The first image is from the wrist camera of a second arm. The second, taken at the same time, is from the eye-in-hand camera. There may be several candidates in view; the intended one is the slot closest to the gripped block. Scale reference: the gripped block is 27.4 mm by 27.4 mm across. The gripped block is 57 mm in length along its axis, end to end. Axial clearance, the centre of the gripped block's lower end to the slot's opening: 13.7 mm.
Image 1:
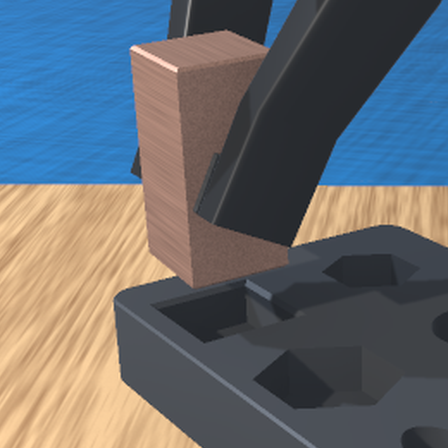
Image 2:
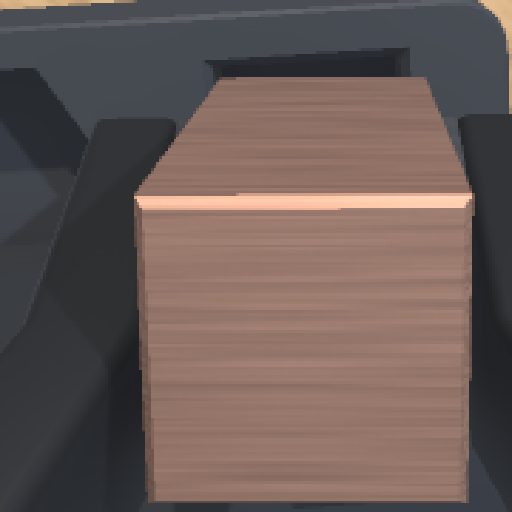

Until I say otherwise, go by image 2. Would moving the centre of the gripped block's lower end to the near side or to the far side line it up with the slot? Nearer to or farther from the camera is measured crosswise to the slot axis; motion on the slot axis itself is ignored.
far side

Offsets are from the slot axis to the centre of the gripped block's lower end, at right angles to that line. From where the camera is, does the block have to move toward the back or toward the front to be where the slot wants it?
back

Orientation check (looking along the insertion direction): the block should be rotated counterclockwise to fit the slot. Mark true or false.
True

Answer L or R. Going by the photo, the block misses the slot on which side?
R

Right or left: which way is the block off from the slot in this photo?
It's off to the right.

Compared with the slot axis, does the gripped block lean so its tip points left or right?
right

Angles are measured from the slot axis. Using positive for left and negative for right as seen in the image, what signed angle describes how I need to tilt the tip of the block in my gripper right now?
2°

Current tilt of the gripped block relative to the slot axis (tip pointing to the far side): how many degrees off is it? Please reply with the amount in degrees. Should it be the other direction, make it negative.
1
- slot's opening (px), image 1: (226, 309)
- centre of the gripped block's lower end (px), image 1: (217, 260)
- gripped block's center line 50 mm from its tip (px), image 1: (205, 74)
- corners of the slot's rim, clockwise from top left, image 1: (156, 304), (245, 281), (299, 313), (206, 340)
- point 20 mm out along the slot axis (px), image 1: (222, 239)
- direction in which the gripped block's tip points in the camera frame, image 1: [0.03, 0.88, 0.47]
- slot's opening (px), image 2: (312, 153)
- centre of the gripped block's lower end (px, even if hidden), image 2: (324, 173)
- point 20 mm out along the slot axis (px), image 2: (312, 195)
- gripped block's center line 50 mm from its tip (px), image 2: (308, 325)
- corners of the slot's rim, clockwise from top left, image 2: (211, 68), (400, 56), (409, 235), (227, 247)
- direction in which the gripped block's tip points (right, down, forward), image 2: [0.01, -0.18, 0.98]
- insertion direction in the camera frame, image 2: [-0.02, -0.21, 0.98]
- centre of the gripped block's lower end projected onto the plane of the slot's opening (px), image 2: (323, 147)
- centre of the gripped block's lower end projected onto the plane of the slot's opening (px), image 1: (220, 308)
